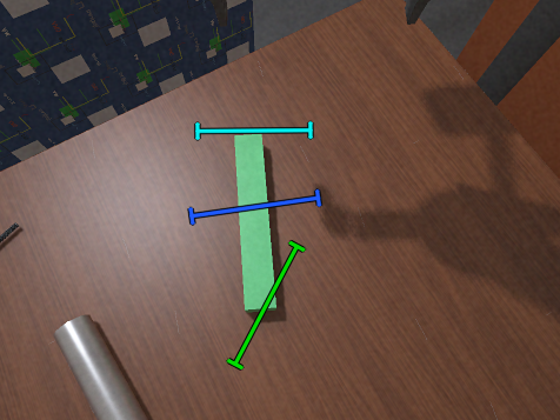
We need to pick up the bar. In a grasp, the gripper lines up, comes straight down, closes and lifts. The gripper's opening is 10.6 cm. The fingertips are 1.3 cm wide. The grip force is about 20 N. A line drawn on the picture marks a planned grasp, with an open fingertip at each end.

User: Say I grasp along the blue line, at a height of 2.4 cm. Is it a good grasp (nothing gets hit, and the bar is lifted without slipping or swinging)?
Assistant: No.
